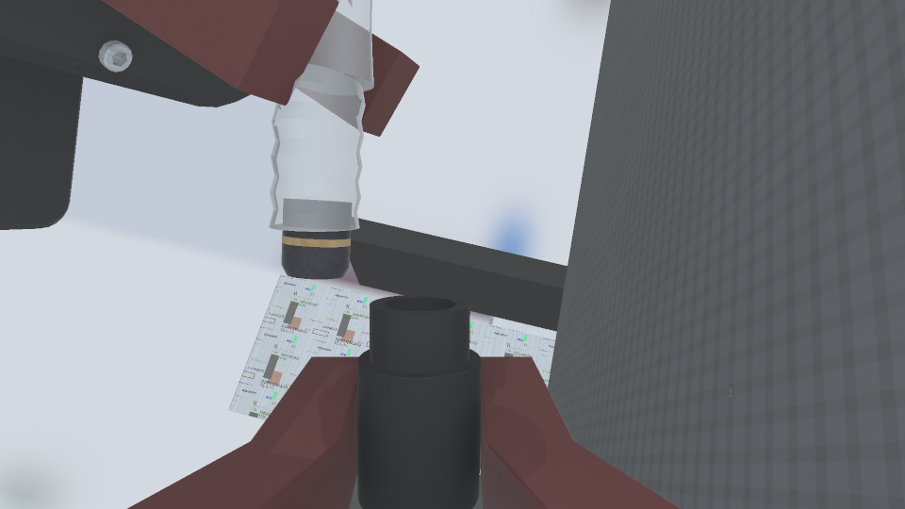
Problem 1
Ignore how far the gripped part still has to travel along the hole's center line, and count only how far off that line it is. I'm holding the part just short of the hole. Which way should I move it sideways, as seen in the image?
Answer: Right.
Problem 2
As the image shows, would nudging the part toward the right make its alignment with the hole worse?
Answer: No
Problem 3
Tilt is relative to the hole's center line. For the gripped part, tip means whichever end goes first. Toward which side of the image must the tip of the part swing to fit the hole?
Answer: Right
